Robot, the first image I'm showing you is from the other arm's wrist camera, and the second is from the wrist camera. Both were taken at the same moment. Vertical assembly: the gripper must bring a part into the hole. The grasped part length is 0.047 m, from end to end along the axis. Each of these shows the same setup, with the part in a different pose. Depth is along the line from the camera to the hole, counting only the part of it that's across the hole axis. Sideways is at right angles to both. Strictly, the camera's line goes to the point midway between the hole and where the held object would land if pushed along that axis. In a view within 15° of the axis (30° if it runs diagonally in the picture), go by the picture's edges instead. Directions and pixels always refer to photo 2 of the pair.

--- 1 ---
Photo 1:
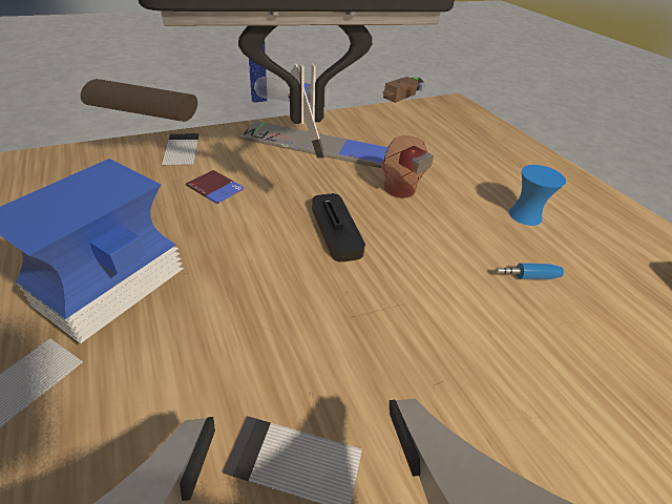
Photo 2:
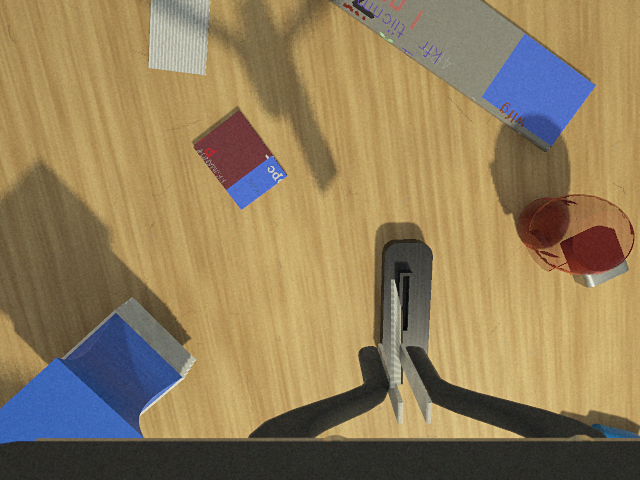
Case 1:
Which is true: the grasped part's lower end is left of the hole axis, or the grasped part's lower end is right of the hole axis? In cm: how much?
left, 0.8 cm

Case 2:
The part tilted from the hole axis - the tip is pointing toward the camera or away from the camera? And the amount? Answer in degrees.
away, 33°

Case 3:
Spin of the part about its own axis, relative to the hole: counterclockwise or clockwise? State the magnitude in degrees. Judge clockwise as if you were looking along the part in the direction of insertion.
0°
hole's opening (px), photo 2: [405, 303]

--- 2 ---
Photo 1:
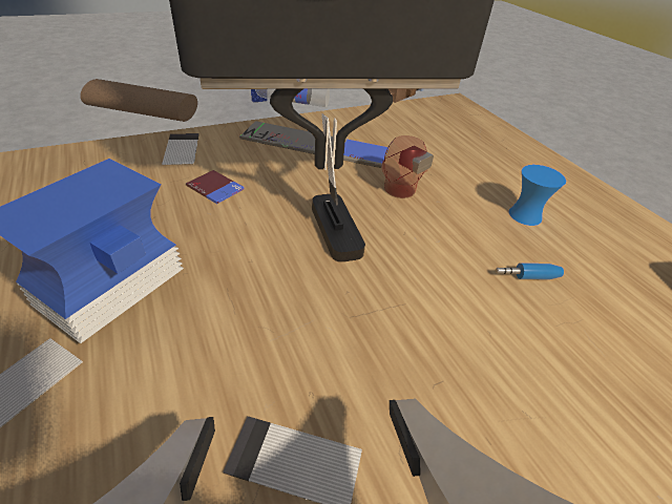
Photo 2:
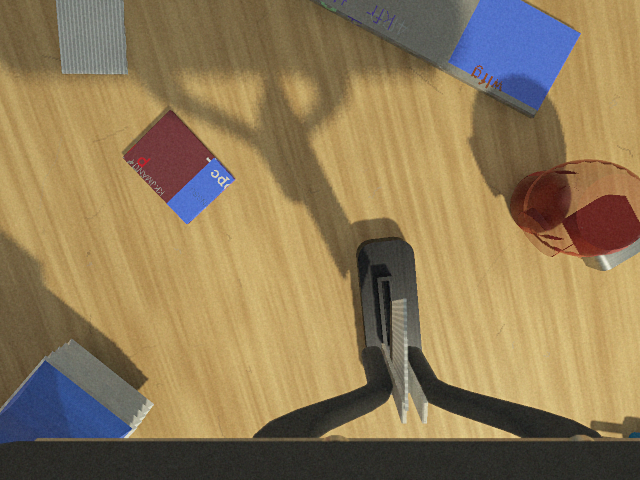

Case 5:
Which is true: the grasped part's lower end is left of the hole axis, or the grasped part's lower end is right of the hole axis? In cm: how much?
left, 0.2 cm

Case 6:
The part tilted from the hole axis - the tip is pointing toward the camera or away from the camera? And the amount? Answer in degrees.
away, 20°

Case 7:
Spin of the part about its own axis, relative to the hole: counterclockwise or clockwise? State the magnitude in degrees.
clockwise, 7°
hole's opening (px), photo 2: [388, 313]

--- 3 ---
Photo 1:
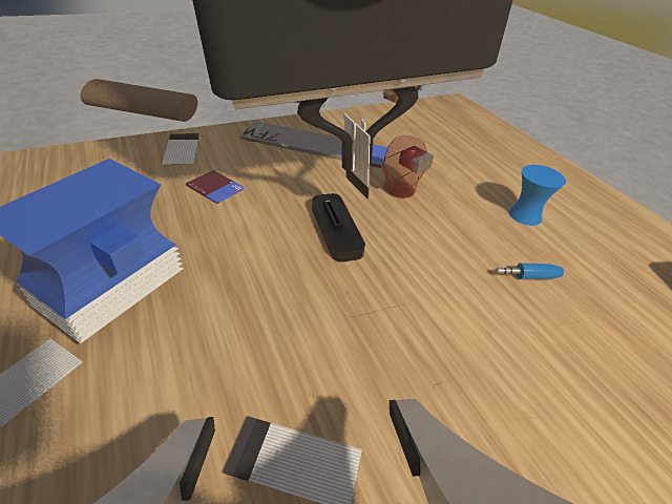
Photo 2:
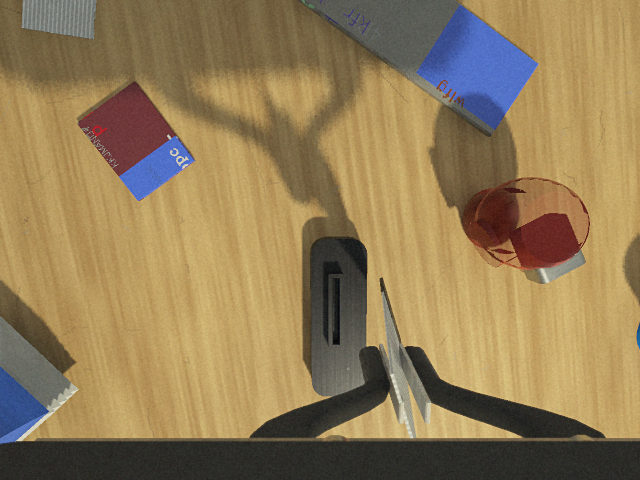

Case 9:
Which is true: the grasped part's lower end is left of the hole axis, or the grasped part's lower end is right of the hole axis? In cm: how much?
right, 1.6 cm

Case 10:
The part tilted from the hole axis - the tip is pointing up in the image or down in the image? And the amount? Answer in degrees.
up, 11°

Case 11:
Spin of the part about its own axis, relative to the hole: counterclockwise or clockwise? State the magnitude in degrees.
counterclockwise, 18°
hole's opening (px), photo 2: [336, 311]

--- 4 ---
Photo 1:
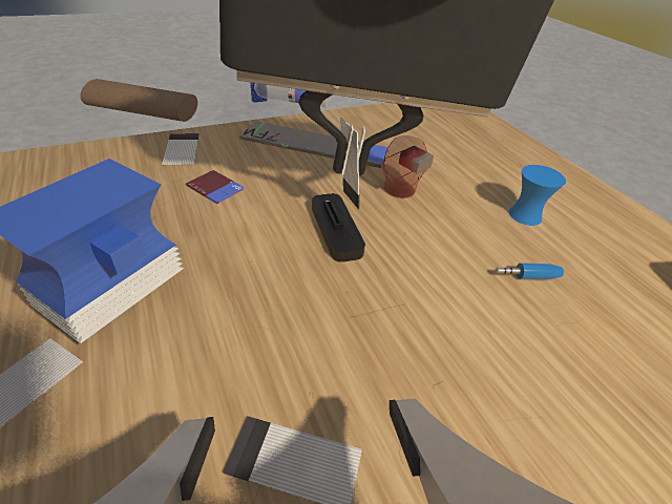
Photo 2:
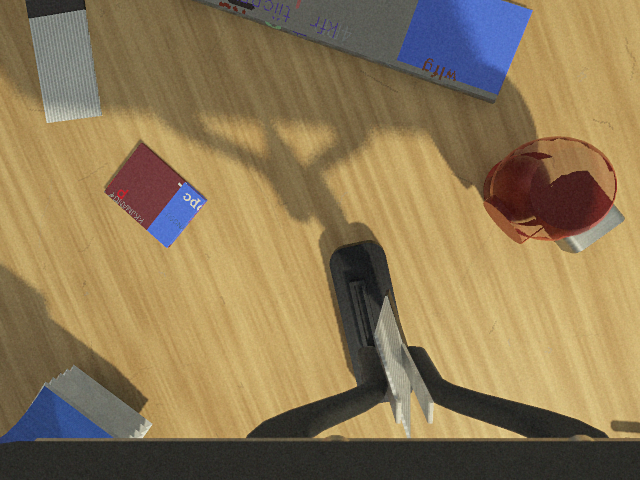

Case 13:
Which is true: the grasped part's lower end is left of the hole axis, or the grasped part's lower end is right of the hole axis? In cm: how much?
right, 1.1 cm

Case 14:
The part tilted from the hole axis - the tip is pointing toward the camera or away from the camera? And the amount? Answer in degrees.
away, 3°

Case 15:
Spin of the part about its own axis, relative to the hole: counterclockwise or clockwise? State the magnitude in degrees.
counterclockwise, 6°
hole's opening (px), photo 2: [365, 318]

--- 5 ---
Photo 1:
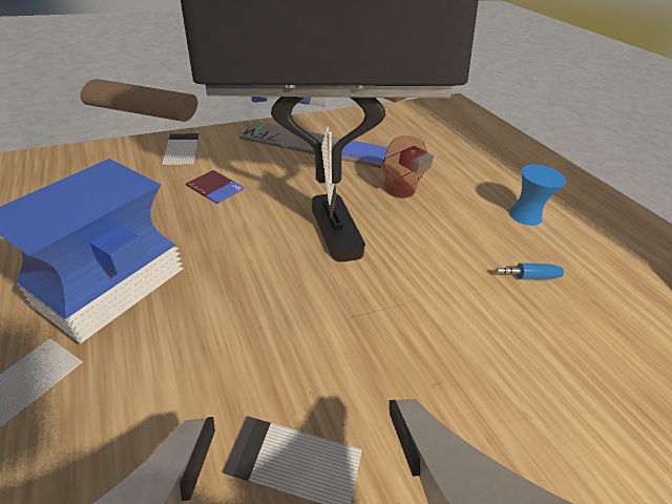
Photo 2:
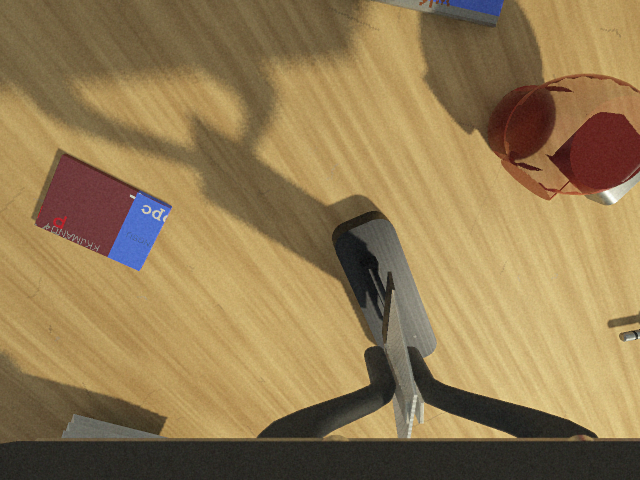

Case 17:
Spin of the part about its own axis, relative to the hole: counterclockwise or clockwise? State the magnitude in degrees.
clockwise, 24°
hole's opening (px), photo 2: [384, 297]

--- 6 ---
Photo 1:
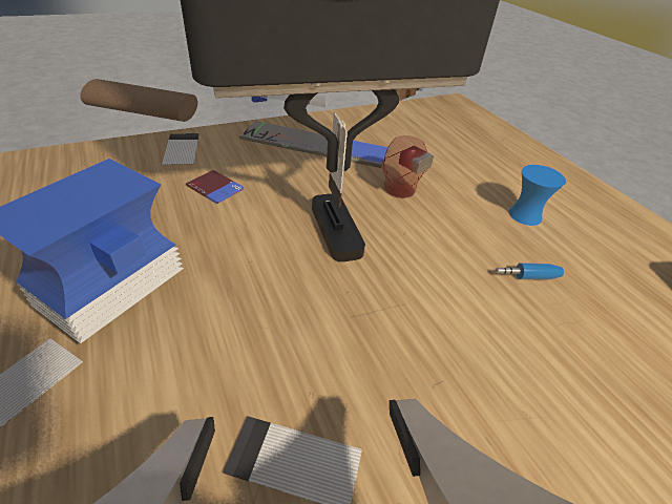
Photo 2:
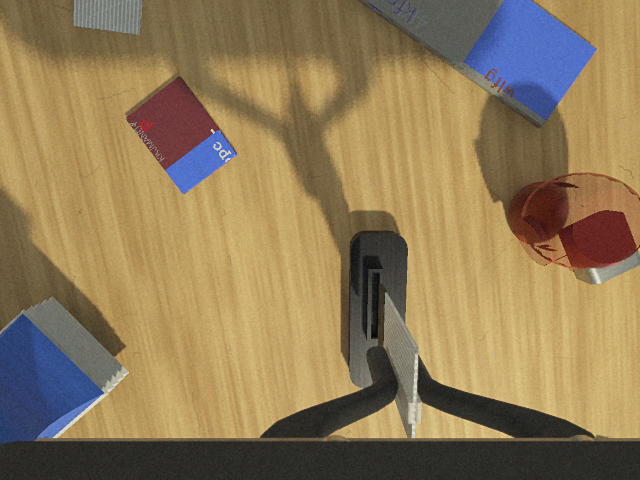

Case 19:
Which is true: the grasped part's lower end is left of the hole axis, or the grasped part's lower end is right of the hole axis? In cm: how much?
0.0 cm

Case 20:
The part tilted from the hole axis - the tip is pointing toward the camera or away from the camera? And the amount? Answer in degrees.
0°

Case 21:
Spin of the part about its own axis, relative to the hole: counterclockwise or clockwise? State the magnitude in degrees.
0°
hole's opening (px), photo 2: [375, 306]
